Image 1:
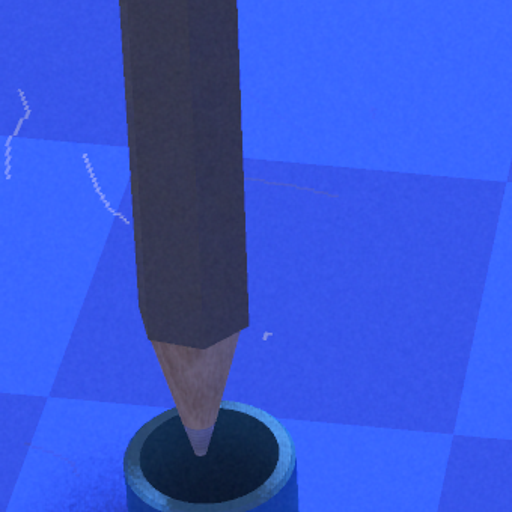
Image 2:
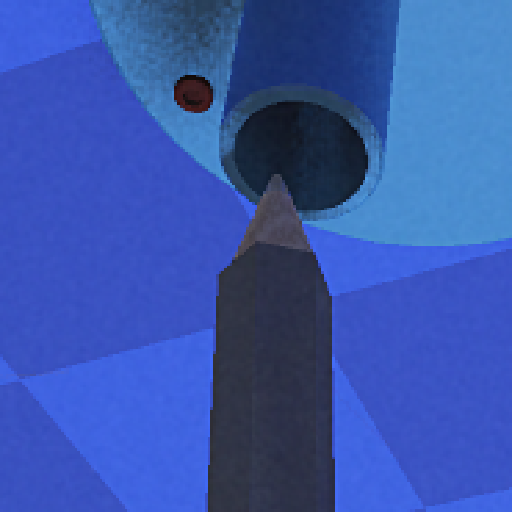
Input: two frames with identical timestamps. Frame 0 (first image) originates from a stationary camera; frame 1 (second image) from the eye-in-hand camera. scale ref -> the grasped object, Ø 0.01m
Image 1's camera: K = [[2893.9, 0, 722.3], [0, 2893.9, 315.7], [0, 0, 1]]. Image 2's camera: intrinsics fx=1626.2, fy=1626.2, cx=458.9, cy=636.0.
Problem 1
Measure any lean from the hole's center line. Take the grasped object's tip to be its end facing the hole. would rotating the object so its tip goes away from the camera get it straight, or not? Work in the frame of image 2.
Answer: no
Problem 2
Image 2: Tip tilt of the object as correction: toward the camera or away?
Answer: As correction, the tip should be tilted 3° toward the camera.
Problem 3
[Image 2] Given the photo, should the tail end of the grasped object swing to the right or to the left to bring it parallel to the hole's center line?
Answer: left
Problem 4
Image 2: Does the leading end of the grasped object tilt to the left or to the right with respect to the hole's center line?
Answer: left
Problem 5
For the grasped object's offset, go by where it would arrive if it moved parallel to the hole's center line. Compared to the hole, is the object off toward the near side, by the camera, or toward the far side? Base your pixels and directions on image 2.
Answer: Toward the far side, 1 mm.
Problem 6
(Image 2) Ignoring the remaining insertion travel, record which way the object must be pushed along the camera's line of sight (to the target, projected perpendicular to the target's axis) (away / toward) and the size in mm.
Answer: Toward, 1 mm
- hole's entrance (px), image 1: (209, 455)
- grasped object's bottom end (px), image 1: (200, 452)
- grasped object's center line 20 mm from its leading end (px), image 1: (191, 268)
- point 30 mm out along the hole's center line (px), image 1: (188, 197)
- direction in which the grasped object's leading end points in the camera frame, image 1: [-0.06, 0.81, 0.58]
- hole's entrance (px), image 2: (301, 158)
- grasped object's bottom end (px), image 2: (276, 178)
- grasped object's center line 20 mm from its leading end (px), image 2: (274, 324)
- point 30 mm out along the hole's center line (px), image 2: (267, 391)
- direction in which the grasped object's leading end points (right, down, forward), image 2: [-0.06, -0.79, 0.61]
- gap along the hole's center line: 2 mm
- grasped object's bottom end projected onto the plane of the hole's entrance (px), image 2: (279, 162)
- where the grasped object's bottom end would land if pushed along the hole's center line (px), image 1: (202, 471)
